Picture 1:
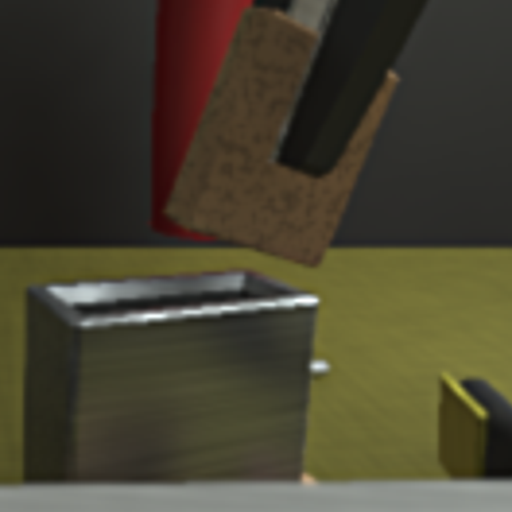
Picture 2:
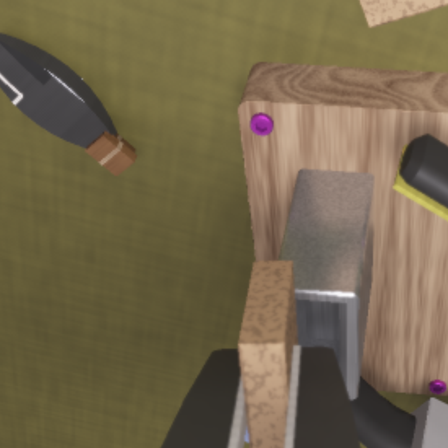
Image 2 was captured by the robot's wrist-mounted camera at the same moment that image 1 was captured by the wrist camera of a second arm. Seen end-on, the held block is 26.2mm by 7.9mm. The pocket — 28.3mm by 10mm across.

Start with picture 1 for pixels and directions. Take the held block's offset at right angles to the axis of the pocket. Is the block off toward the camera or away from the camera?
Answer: away from the camera
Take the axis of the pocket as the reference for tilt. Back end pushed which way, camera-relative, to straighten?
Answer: Toward the camera.
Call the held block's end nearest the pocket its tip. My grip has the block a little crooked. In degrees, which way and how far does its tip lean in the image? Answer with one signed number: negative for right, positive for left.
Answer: 18.0°
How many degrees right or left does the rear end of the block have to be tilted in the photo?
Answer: 18.0° left.
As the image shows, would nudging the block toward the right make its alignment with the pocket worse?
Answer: Yes
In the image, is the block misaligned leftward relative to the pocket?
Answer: No
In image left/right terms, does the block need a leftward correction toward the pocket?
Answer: Yes
